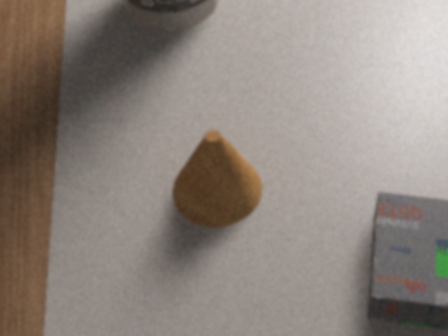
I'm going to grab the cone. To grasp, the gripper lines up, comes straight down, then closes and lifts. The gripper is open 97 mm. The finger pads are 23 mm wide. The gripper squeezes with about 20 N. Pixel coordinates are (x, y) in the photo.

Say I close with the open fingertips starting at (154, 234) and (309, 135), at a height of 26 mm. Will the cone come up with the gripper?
No.
